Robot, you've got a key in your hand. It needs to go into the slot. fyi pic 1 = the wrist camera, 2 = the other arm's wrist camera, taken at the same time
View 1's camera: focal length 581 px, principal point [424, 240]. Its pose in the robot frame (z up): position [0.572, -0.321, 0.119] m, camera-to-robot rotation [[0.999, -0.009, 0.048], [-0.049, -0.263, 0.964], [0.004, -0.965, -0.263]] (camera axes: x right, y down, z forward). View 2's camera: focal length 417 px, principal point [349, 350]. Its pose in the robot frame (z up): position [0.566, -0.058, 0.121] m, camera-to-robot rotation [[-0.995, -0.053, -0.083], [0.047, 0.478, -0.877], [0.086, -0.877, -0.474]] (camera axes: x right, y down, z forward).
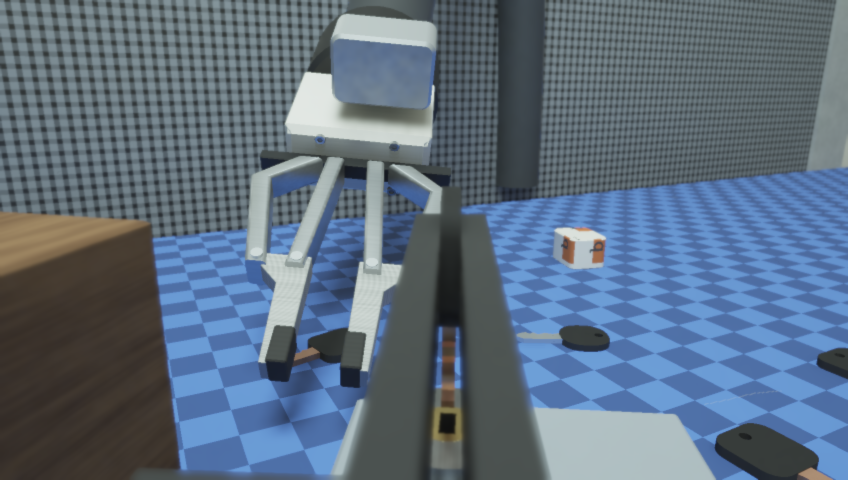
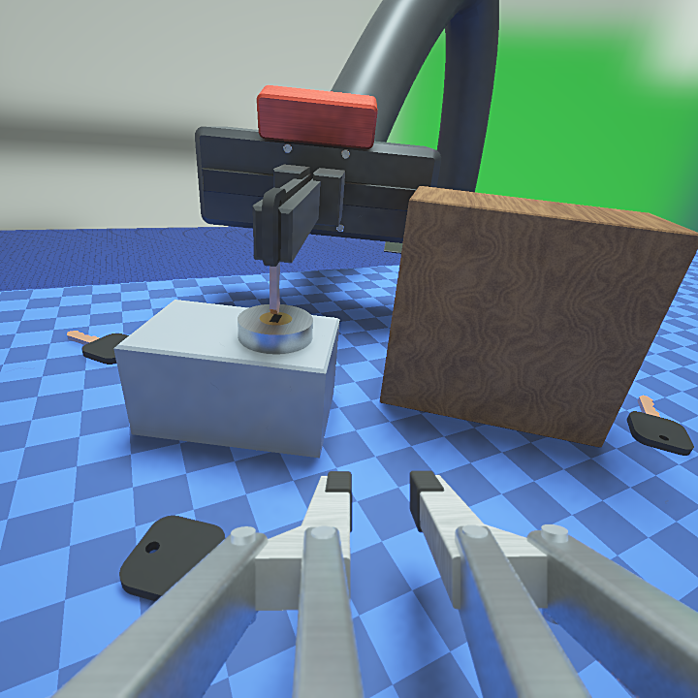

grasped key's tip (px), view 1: [447, 405]
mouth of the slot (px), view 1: [447, 423]
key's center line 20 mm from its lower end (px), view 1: [449, 317]
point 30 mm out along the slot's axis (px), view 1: [449, 289]
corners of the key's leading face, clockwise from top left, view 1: [441, 402], [454, 402], [454, 407], [441, 407]
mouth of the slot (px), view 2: [275, 318]
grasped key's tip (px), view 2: [274, 313]
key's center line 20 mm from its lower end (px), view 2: [275, 263]
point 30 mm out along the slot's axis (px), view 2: [276, 244]
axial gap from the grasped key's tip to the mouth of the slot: 3.2 mm
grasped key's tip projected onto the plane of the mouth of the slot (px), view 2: [274, 320]
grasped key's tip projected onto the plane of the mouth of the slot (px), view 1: [447, 418]
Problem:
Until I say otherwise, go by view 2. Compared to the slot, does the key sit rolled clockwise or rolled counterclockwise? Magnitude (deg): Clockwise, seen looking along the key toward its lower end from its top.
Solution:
counterclockwise, 2.0 degrees
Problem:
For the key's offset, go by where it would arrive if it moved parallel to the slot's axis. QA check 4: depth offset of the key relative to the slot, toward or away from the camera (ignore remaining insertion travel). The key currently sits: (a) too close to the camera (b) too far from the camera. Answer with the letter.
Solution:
a
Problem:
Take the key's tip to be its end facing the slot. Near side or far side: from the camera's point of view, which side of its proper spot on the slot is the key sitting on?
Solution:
Near side
